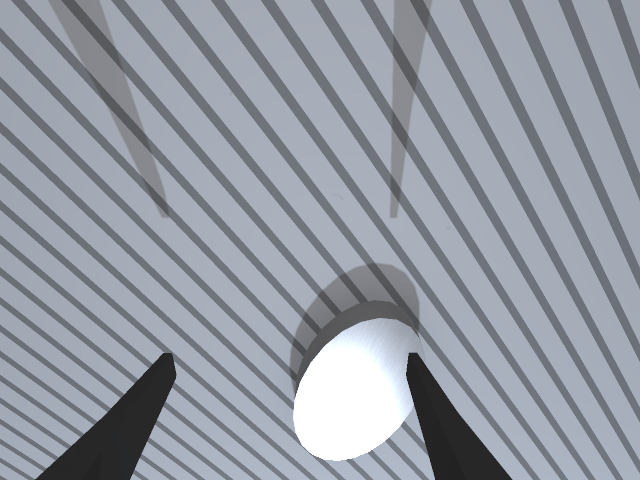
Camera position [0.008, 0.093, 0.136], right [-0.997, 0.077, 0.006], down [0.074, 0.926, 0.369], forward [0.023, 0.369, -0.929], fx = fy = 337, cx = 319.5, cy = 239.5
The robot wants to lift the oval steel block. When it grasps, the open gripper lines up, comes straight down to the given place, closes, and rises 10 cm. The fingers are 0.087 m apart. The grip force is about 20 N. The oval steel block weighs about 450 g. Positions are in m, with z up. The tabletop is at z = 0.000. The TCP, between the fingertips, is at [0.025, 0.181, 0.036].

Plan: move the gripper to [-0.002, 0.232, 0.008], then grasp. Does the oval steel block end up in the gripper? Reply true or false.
true

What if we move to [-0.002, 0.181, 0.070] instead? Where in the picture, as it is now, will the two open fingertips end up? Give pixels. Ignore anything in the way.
[223, 445] and [535, 444]
